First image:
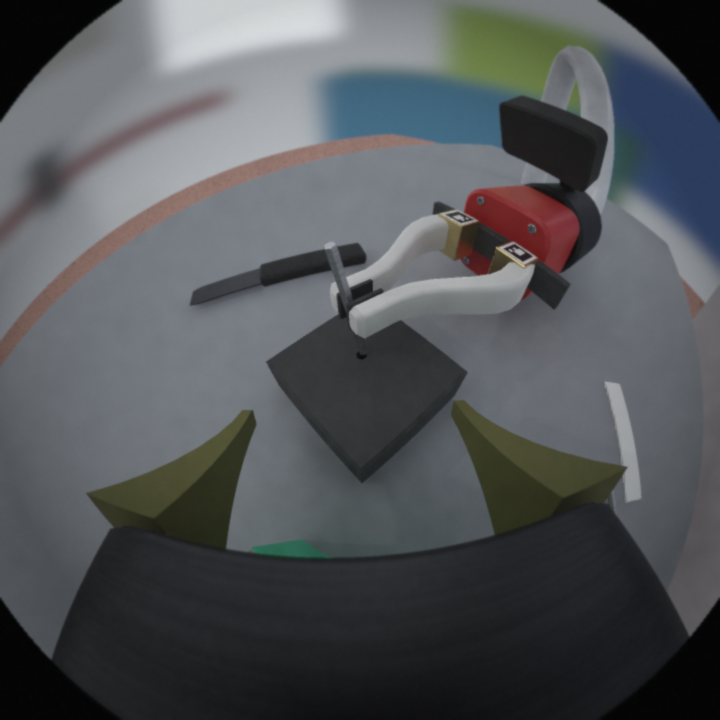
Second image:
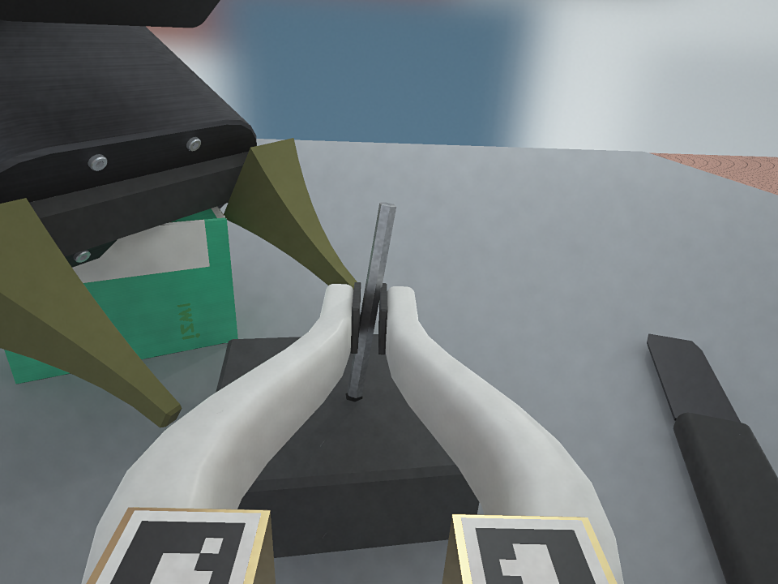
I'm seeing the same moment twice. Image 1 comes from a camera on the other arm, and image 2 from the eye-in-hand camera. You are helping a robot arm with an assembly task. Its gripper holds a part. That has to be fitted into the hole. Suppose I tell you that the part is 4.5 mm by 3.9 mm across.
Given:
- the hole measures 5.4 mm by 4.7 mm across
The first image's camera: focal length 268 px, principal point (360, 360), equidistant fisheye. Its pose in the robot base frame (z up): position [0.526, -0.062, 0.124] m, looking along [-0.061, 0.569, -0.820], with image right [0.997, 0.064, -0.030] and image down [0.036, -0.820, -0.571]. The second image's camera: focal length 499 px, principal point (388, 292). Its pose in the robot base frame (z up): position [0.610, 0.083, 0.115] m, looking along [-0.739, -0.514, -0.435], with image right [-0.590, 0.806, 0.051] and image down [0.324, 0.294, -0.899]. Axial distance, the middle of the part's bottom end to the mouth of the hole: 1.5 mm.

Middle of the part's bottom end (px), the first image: (363, 351)
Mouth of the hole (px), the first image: (361, 355)
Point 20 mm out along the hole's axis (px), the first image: (360, 325)
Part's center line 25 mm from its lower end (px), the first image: (351, 311)
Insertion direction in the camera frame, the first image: [0.03, 0.57, 0.82]
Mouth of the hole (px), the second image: (354, 396)
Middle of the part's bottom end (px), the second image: (354, 394)
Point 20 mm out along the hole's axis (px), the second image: (355, 336)
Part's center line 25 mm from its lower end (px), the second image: (368, 313)
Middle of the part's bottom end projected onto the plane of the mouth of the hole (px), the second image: (354, 398)
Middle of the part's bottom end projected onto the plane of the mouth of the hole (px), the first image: (363, 353)

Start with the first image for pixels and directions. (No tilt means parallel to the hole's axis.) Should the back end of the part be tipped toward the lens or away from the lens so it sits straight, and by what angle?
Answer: Toward the lens, 2.4°

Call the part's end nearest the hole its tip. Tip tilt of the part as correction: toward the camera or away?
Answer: As correction, the tip should be tilted 2.4° away from the camera.

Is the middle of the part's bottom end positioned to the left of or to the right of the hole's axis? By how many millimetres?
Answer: Right, 1.0 mm

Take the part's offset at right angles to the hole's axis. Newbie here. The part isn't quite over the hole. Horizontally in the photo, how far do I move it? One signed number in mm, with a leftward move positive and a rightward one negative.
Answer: +1.0 mm

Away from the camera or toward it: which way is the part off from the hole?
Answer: away

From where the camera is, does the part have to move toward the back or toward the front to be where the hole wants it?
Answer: front

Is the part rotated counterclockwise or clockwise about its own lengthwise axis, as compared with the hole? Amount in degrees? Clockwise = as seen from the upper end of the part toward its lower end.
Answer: Counterclockwise, 3.1 degrees

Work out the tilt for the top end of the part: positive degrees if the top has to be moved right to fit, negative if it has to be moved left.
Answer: +10.0°

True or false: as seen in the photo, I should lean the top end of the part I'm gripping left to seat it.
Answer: False
